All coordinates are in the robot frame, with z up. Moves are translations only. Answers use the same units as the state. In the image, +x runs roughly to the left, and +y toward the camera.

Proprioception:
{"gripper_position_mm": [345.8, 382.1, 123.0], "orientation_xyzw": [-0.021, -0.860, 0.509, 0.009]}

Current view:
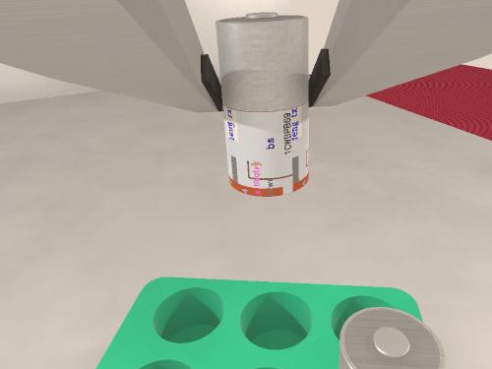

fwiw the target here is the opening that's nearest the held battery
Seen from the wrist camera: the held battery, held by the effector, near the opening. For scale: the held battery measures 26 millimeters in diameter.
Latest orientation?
[-0.021, -0.860, 0.509, 0.009]
